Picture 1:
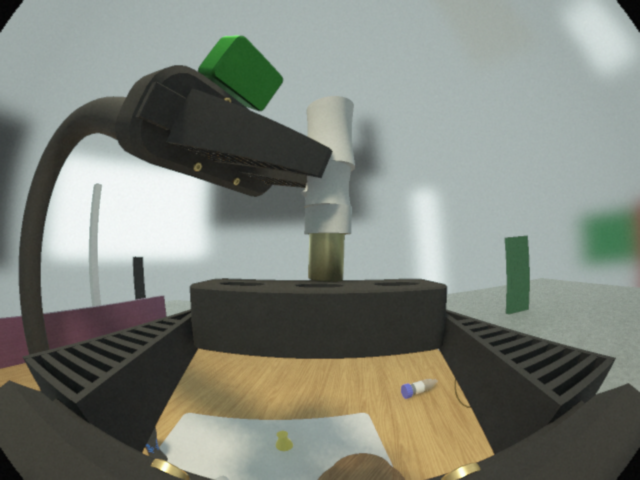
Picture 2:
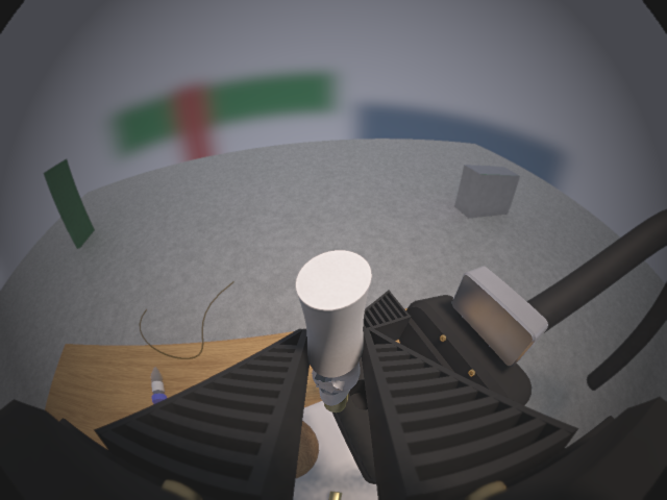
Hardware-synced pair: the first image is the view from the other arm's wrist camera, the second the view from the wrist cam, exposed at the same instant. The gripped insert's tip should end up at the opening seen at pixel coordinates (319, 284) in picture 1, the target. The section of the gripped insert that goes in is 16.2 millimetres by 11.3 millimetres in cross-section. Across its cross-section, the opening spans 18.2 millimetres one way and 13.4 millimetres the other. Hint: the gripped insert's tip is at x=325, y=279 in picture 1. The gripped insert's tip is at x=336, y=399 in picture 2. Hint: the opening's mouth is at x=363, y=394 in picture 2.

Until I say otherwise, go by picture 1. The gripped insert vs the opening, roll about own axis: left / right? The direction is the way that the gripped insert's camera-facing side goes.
left

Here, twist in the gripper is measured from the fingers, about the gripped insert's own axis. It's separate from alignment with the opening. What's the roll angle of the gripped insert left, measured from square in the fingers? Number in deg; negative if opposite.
17

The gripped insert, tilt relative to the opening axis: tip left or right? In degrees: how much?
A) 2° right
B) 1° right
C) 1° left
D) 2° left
D

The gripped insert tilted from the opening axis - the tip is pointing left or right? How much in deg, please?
2° left

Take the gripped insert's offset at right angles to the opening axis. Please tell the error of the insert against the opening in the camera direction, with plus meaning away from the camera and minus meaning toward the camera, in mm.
+14.1 mm

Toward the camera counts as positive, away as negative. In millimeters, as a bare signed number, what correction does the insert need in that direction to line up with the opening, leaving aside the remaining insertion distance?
14.1

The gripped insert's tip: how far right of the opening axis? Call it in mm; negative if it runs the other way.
2.5

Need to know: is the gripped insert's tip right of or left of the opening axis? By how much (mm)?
2.5 mm right
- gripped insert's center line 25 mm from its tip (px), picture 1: x=327, y=222
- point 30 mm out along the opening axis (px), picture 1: x=319, y=205
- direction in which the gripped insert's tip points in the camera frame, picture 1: [-0.03, 1.00, -0.05]
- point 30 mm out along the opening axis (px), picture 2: x=369, y=368
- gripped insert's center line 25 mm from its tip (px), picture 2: x=336, y=378
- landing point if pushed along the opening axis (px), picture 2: x=336, y=399
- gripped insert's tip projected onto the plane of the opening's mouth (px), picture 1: x=325, y=280
